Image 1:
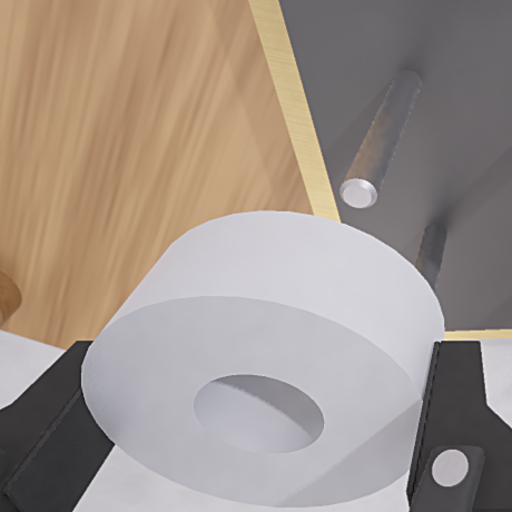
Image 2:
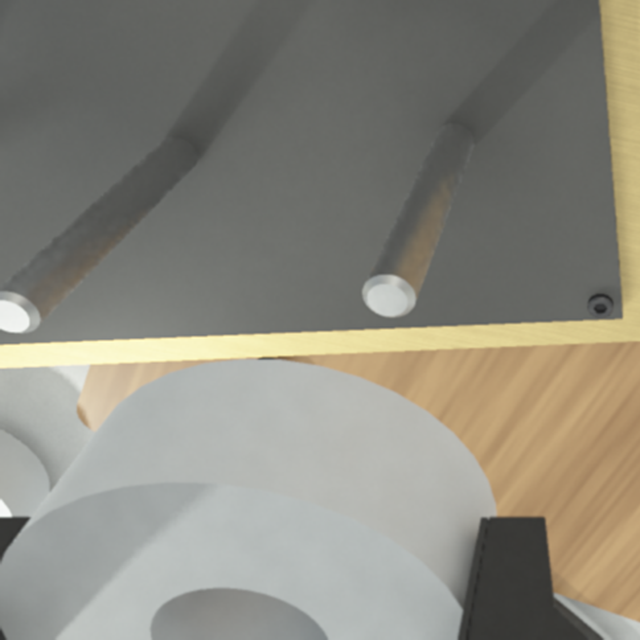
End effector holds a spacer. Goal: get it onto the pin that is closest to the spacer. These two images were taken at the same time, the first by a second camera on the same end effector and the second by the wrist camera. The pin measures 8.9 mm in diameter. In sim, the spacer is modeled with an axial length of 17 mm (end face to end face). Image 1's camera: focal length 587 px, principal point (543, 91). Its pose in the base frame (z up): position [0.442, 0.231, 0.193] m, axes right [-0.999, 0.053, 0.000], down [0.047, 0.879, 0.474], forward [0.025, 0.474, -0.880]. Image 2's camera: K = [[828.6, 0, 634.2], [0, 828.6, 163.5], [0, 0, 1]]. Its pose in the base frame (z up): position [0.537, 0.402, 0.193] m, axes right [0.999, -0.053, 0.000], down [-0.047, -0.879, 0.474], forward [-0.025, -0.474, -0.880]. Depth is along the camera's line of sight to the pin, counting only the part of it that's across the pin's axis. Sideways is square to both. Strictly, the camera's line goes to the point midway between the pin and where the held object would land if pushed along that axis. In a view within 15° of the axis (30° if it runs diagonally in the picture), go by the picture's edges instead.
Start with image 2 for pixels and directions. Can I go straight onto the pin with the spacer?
Yes. It's lined up and straight, so slide it straight on.
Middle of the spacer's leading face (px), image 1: (301, 322)
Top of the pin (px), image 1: (357, 196)
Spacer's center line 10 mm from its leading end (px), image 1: (279, 372)
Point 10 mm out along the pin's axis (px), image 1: (344, 224)
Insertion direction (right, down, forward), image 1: [0.00, -0.47, 0.88]
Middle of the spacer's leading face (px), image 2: (298, 509)
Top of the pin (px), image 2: (387, 300)
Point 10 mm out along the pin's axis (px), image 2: (370, 339)
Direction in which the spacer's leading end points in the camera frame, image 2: [0.00, -0.48, 0.88]
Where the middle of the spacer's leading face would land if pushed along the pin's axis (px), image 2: (380, 315)
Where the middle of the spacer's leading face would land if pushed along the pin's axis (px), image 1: (361, 186)
